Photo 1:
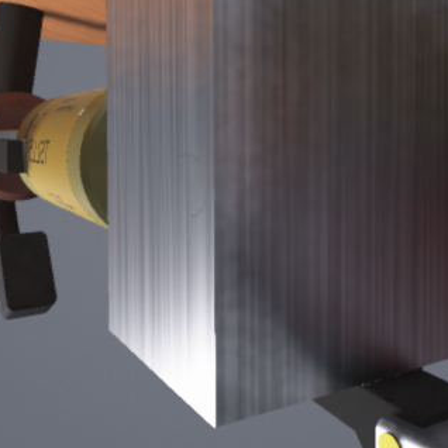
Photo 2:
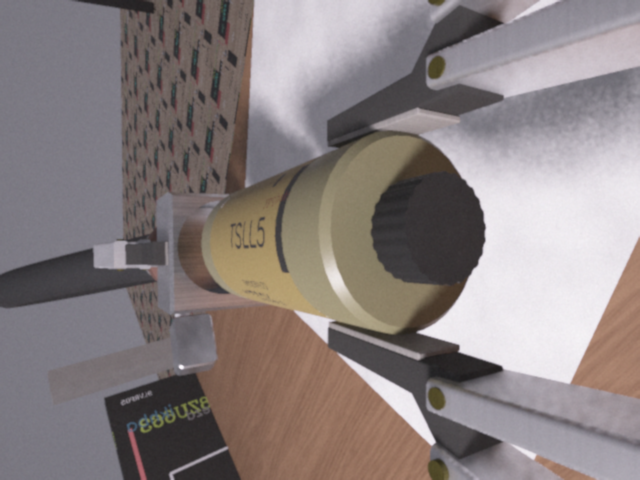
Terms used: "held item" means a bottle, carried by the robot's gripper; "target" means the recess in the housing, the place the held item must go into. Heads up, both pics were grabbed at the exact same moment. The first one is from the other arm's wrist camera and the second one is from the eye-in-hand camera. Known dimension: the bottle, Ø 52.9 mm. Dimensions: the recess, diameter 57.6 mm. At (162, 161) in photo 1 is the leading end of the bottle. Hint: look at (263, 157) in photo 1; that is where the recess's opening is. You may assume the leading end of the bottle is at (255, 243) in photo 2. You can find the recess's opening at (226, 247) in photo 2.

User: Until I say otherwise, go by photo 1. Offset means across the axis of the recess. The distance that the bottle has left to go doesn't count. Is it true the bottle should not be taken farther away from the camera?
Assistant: Yes
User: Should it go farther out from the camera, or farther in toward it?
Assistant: Farther in toward the camera, 1 mm.
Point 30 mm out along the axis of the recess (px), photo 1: (203, 152)
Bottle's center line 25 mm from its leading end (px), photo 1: (134, 157)
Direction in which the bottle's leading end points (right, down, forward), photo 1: [0.49, 0.02, -0.87]
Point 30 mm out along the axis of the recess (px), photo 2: (242, 245)
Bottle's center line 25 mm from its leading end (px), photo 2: (276, 241)
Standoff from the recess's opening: 59 mm
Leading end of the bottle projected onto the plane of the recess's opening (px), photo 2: (220, 246)
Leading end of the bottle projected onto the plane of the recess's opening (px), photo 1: (265, 173)
